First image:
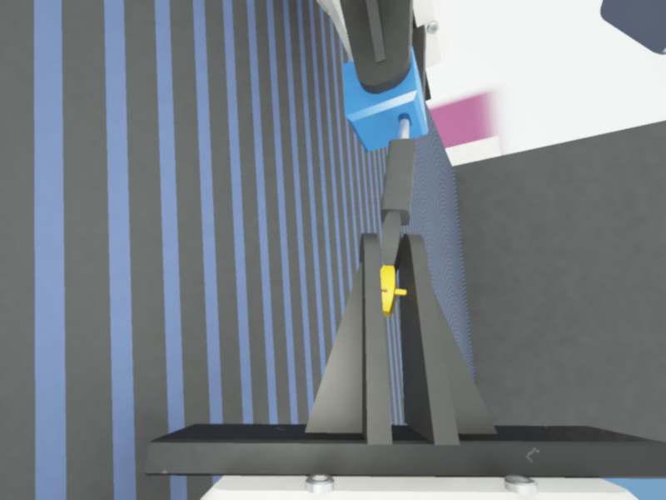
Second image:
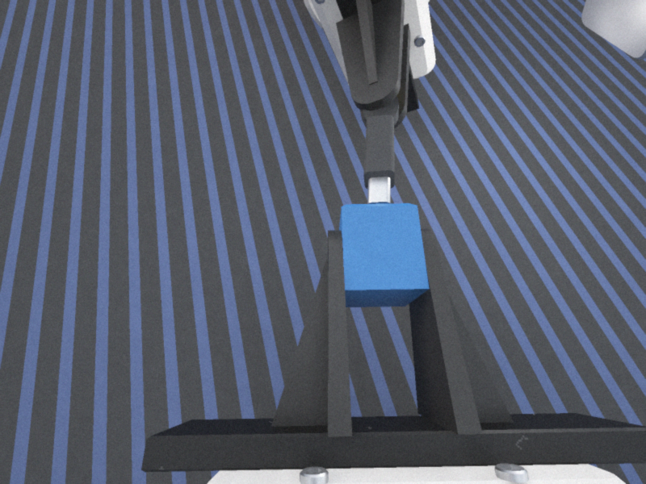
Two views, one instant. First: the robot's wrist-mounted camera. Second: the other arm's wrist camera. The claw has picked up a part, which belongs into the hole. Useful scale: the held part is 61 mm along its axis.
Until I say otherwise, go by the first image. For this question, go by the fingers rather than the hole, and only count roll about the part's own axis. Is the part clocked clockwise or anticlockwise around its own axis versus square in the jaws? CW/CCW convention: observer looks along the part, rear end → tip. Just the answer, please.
anticlockwise

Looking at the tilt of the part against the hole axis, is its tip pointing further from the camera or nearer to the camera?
further

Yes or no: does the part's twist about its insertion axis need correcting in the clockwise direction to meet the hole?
No

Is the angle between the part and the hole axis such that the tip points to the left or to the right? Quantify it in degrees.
right, 9°

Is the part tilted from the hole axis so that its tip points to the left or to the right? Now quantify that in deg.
right, 9°
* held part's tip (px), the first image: (404, 126)
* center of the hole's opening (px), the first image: (404, 121)
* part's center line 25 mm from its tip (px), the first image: (397, 192)
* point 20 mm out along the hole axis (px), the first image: (411, 174)
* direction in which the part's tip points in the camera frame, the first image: [0.16, -0.92, 0.36]
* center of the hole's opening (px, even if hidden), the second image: (379, 211)
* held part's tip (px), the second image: (378, 204)
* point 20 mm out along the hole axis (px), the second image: (373, 152)
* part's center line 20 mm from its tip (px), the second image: (379, 154)
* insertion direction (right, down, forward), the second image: [0.02, 0.93, -0.36]
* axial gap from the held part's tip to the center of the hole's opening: 2.2 mm
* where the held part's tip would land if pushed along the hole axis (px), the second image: (379, 211)
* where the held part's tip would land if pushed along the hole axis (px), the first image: (404, 121)
